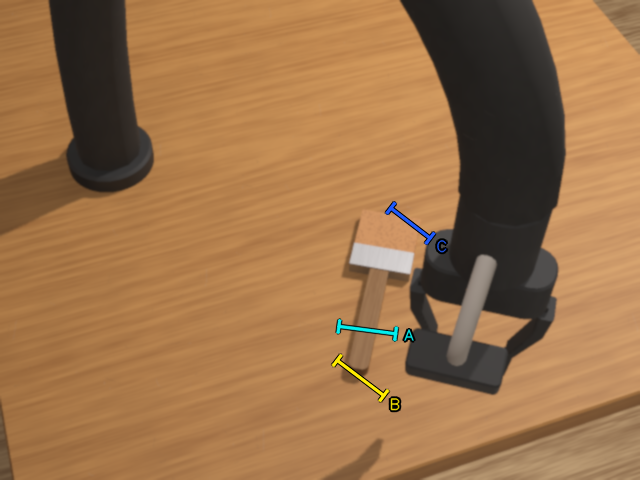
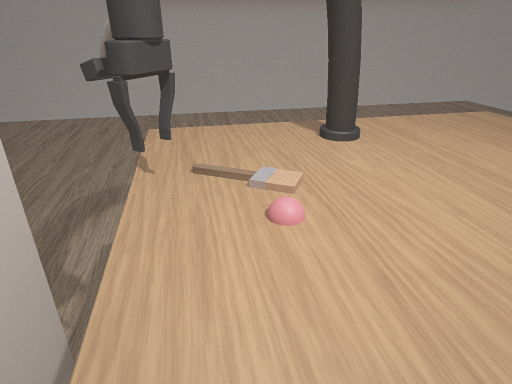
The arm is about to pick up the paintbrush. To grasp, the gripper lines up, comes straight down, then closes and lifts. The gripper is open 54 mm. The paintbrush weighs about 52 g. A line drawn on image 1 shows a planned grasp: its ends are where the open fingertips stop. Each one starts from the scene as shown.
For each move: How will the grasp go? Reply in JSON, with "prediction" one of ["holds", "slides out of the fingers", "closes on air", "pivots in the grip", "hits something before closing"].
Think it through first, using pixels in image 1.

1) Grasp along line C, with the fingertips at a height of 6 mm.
Open fingertips: (390, 208) and (430, 238)
Way in: clear.
The fingers overlap it by 6 mm from their tips.
They meet a corner or a slope.
That's too steep for friction to hold.
Answer: {"prediction": "slides out of the fingers"}

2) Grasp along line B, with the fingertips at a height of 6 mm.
Open fingertips: (337, 360) and (383, 395)
Way in: clear.
The fingers overlap it by 6 mm from their tips.
They meet a corner or a slope.
That's too steep for friction to hold.
Answer: {"prediction": "slides out of the fingers"}
